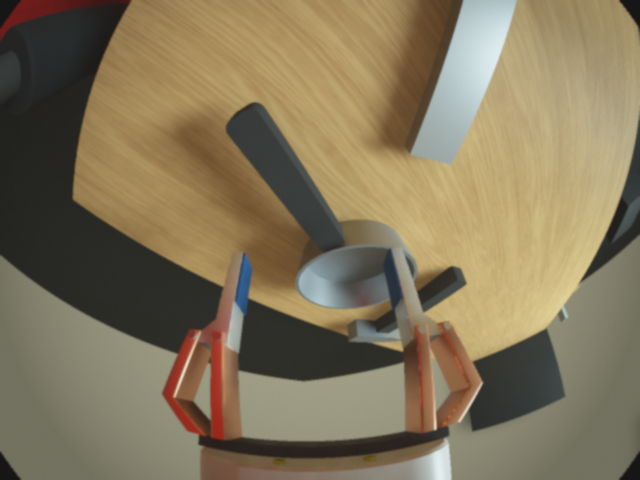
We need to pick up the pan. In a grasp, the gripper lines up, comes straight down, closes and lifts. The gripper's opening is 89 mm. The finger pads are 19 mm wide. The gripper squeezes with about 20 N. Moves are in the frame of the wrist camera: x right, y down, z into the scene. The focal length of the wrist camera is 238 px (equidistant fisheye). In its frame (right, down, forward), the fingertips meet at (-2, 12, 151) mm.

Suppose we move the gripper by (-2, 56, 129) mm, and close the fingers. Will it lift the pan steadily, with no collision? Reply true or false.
false

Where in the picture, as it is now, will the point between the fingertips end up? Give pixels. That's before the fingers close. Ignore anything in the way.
(316, 297)

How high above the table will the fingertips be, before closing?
21 mm
